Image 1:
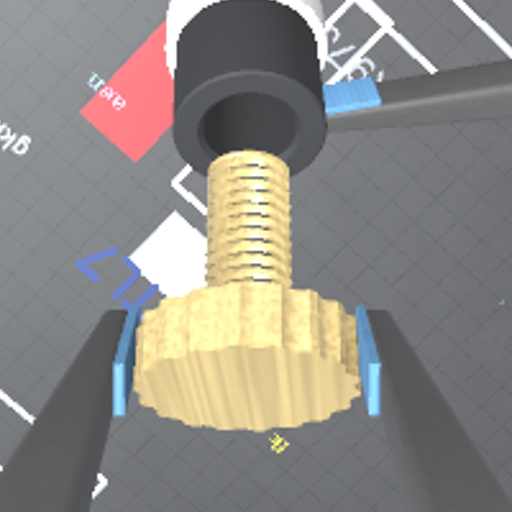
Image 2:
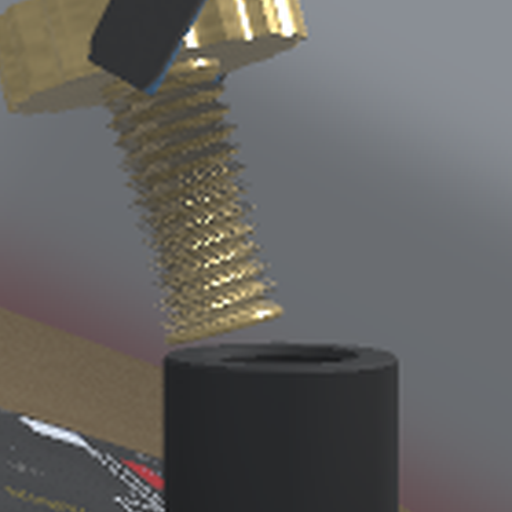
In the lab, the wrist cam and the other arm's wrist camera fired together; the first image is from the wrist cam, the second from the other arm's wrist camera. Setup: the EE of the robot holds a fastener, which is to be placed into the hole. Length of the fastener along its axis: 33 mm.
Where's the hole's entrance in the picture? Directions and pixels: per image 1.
(250, 132)
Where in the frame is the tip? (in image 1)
(248, 170)
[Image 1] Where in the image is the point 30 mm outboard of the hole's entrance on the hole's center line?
(256, 295)
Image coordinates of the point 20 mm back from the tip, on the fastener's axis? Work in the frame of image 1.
(248, 298)
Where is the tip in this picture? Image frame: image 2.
(224, 330)
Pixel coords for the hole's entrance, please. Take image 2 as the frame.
(281, 354)
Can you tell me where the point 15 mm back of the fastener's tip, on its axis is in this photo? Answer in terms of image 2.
(184, 175)
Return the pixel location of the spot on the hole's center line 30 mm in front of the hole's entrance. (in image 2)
(282, 32)
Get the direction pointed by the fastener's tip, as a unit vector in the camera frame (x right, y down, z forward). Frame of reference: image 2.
[0.25, 0.97, -0.01]
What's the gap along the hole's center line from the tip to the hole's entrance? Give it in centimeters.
0.22 cm
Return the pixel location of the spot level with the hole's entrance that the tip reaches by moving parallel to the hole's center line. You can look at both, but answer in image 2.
(224, 353)
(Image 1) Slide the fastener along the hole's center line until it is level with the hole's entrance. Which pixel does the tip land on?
(247, 160)
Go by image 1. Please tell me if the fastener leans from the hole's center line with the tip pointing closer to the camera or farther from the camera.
closer
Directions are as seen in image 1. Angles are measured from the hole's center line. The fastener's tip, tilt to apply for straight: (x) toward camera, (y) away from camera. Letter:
y
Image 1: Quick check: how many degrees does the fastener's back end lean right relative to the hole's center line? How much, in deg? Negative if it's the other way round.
-2.0
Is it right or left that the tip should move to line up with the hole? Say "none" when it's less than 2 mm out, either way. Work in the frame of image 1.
none
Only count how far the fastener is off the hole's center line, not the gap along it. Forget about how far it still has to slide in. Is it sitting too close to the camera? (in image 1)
No
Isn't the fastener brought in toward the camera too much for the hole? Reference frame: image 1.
No
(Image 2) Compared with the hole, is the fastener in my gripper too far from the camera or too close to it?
It's too far from the camera.
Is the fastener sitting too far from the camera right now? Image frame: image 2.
Yes
